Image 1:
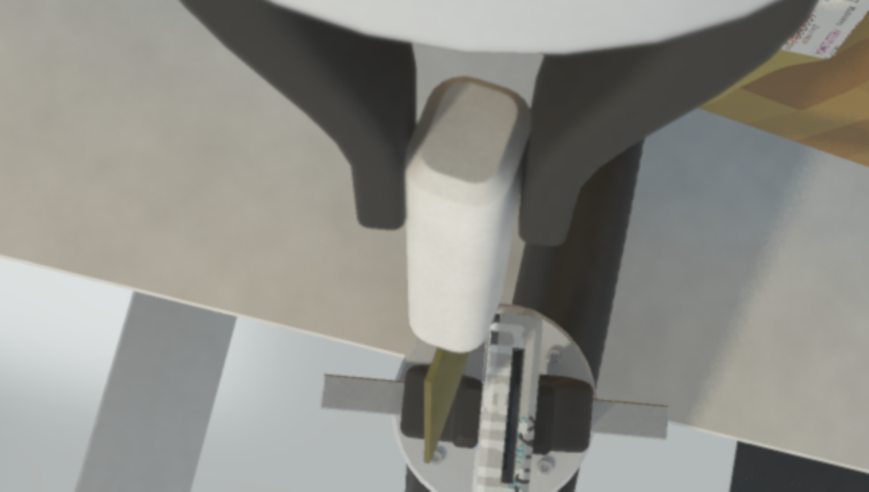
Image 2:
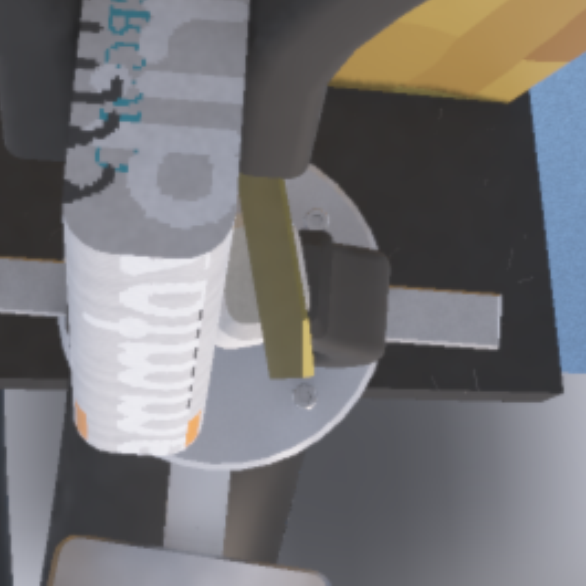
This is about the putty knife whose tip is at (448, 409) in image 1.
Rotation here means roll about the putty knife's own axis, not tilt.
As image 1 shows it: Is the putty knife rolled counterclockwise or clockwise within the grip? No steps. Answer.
clockwise
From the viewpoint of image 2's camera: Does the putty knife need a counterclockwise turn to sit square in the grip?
no
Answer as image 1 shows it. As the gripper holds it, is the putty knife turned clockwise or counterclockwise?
clockwise
